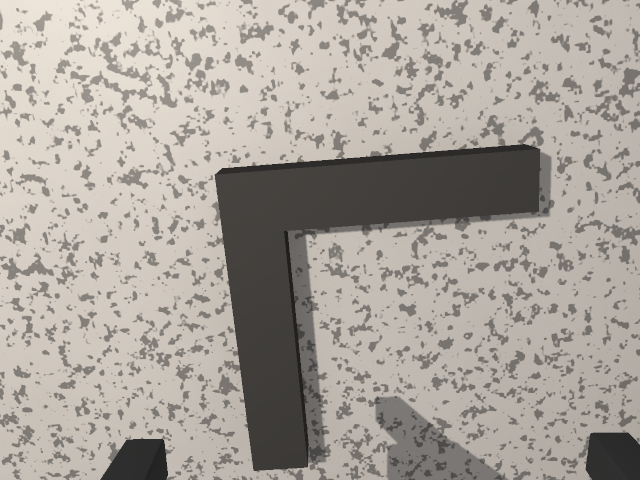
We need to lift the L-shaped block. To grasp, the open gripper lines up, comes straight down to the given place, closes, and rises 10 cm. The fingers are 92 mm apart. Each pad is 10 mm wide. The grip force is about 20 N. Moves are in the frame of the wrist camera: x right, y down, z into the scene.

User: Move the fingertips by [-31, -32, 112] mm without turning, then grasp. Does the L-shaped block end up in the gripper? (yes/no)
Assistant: yes

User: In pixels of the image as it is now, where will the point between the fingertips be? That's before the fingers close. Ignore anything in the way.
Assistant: [274, 277]

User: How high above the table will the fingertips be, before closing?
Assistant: 7 mm

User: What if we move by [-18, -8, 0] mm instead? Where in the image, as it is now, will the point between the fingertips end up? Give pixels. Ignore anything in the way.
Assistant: [292, 417]

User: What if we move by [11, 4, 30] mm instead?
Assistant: [405, 427]

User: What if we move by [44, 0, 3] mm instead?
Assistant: [571, 450]

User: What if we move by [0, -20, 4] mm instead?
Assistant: [374, 361]

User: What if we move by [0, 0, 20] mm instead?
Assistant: [368, 425]
